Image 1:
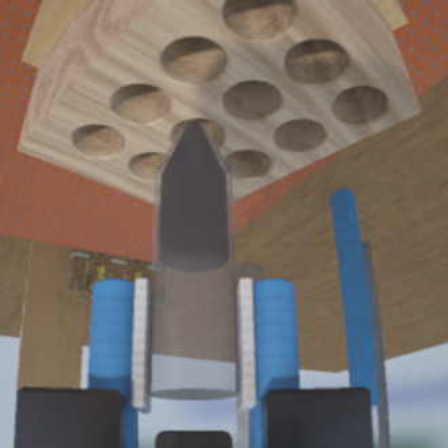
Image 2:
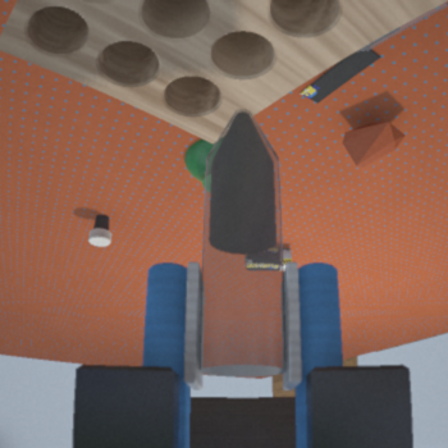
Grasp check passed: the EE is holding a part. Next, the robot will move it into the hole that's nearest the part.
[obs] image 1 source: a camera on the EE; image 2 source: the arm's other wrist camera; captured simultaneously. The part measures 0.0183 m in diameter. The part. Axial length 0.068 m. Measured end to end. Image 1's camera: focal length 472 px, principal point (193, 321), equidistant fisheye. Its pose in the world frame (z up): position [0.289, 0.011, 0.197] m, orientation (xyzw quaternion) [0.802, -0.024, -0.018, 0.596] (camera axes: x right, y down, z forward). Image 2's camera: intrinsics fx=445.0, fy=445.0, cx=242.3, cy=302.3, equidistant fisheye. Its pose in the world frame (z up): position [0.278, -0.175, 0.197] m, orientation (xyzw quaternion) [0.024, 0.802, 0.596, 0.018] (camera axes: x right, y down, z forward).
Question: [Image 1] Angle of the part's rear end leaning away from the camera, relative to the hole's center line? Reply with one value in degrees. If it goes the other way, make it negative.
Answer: 0

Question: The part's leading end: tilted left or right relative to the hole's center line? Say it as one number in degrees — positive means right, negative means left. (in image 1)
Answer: 0
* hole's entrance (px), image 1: (193, 62)
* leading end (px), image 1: (193, 124)
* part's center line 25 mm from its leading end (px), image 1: (193, 206)
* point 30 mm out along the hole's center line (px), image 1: (193, 141)
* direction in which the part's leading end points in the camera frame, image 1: [0.00, -0.96, 0.29]
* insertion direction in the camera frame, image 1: [0.00, -0.96, 0.29]
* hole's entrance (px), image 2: (242, 56)
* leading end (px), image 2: (242, 114)
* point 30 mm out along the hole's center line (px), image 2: (242, 130)
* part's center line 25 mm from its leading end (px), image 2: (242, 191)
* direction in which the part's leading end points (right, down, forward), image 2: [0.00, -0.96, 0.29]
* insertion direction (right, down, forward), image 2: [0.00, -0.96, 0.29]
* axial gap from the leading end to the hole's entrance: 24.2 mm
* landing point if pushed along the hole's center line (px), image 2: (242, 56)
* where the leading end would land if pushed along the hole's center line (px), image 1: (193, 63)

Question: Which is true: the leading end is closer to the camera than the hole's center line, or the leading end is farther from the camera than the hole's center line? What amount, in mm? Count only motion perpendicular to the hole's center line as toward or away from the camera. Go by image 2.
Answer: 0.1 mm closer
